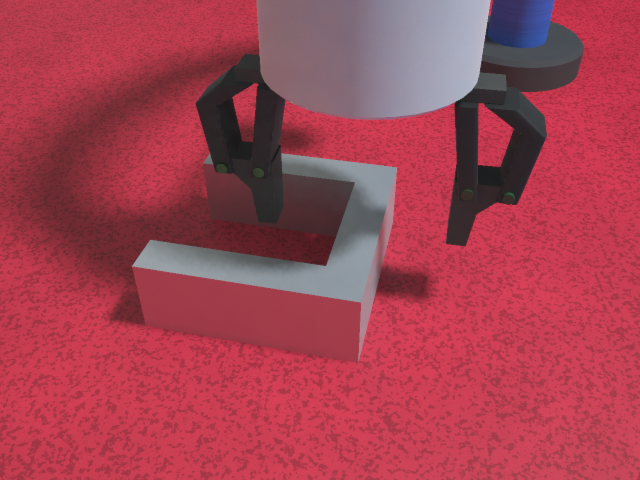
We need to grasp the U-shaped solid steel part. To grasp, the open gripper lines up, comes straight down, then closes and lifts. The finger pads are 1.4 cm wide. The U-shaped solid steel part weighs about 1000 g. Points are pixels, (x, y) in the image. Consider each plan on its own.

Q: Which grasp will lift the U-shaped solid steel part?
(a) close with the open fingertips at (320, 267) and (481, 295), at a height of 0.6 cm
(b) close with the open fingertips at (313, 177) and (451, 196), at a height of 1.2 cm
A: (a)

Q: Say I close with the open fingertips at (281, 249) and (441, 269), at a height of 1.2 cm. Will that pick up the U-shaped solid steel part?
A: Yes

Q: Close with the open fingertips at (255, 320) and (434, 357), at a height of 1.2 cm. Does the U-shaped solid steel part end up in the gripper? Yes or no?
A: No

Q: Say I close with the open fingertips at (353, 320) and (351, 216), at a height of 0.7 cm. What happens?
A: A finger hits the U-shaped solid steel part on the way in.

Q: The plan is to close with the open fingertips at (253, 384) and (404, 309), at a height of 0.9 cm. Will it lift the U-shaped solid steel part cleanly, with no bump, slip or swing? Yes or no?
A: No

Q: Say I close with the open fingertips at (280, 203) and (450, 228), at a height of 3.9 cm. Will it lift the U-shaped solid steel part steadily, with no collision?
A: No.
